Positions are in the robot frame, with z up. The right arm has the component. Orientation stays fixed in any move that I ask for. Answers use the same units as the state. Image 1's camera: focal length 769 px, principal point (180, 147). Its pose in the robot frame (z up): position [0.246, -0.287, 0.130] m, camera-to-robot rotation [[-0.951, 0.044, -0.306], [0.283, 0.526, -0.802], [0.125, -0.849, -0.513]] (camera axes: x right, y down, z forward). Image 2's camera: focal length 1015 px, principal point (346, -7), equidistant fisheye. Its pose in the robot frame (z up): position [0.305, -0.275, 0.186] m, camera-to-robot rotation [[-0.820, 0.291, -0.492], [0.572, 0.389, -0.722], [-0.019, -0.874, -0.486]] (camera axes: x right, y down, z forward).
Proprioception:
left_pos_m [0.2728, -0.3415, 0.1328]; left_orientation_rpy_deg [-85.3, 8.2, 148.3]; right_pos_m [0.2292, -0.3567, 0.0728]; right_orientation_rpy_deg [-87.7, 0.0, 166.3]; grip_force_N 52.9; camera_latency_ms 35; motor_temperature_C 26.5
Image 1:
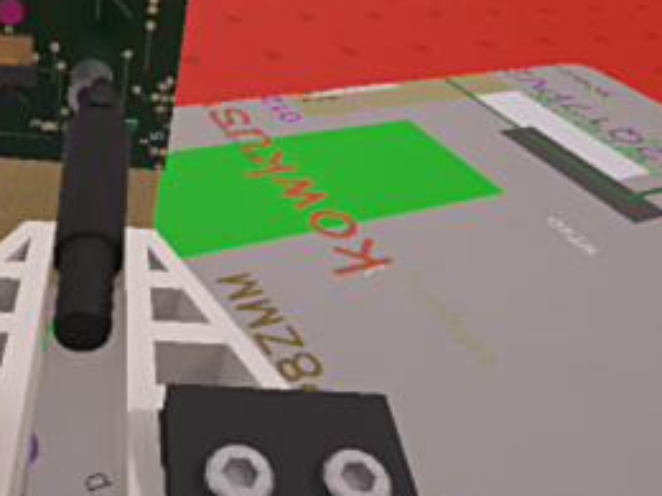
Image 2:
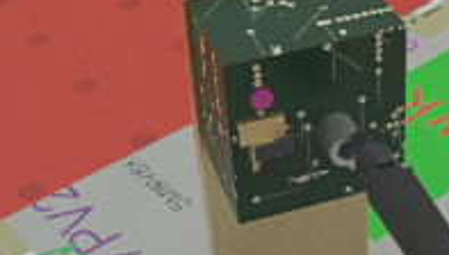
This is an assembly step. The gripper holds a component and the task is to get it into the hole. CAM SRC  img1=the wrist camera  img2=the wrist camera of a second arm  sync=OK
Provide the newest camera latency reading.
35 ms
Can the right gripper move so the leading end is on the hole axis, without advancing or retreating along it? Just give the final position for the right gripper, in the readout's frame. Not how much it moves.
[0.2311, -0.3572, 0.0704]
